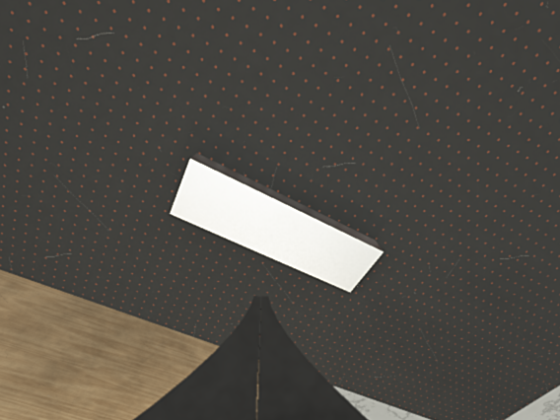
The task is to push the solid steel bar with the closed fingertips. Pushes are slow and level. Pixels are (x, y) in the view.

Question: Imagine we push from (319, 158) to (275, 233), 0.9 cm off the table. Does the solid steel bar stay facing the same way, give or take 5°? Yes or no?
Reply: Yes
